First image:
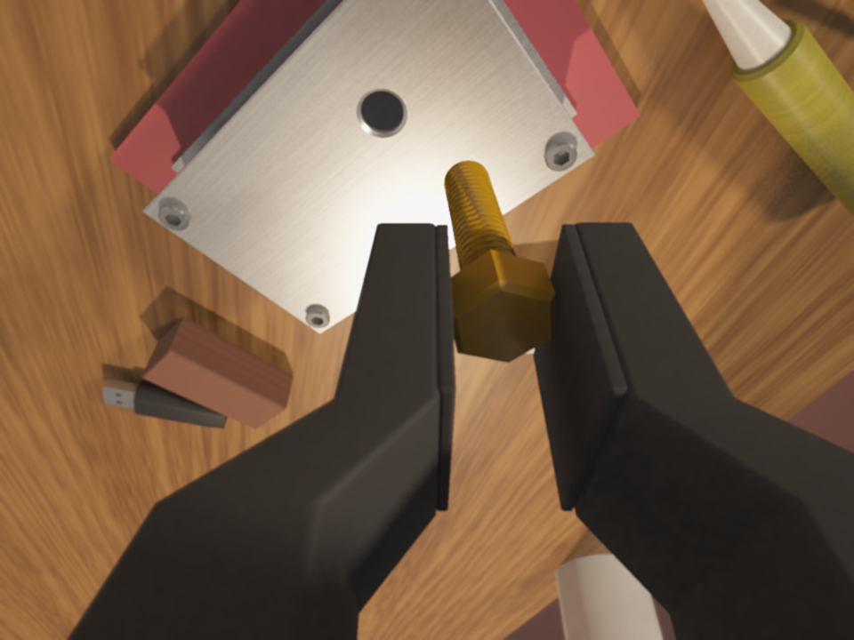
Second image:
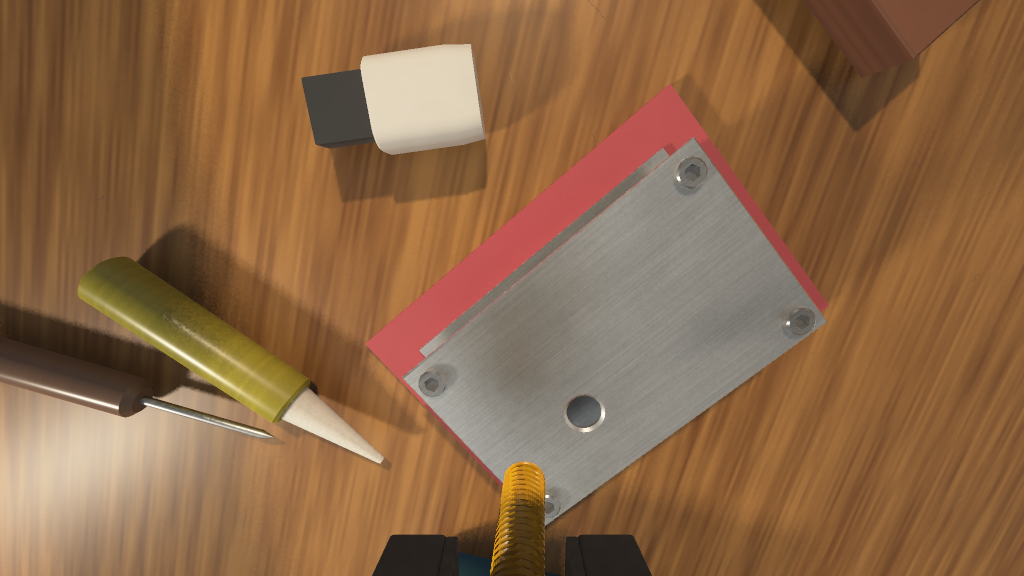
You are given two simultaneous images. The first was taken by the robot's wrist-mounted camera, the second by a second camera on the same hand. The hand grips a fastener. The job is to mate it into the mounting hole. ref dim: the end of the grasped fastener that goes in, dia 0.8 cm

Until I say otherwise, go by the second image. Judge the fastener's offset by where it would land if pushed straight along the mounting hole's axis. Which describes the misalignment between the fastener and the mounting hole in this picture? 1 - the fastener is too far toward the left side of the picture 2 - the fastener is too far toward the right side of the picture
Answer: 1
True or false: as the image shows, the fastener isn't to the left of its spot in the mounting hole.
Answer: False
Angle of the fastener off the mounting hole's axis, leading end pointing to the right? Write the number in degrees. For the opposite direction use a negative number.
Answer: 5
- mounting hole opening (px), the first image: (382, 114)
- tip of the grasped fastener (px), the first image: (466, 180)
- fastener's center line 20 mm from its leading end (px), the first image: (485, 252)
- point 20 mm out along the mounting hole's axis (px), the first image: (375, 165)
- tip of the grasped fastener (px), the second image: (524, 478)
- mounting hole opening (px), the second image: (584, 413)
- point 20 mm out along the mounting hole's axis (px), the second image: (600, 461)
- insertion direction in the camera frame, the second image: [0.00, -0.20, 0.98]
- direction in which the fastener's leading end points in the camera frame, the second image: [0.08, -0.23, 0.97]
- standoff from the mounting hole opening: 25.2 mm
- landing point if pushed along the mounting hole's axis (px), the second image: (521, 414)
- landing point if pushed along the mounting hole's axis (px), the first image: (459, 113)
